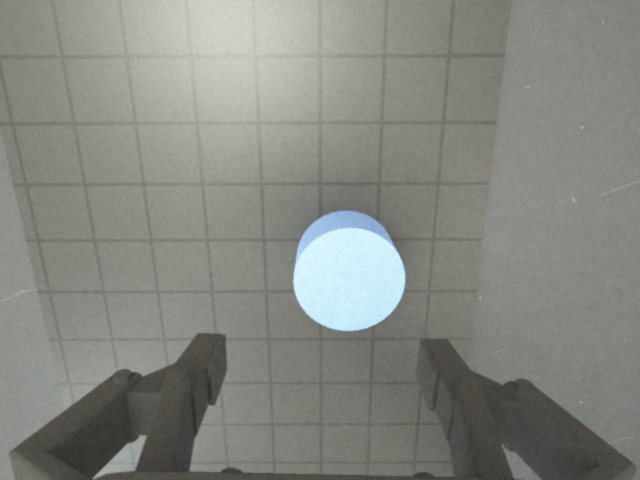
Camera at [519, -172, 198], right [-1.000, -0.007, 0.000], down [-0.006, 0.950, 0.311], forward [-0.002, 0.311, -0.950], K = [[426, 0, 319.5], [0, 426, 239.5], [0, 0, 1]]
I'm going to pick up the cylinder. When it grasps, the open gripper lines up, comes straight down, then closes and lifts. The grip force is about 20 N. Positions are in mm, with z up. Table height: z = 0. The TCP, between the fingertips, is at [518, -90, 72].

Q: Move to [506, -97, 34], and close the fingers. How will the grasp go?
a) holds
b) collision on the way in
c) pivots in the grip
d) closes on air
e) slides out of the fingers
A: d

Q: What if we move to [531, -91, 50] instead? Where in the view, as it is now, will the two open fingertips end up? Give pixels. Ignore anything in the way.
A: [204, 317] and [371, 321]

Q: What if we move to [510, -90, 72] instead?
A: [249, 352] and [439, 356]
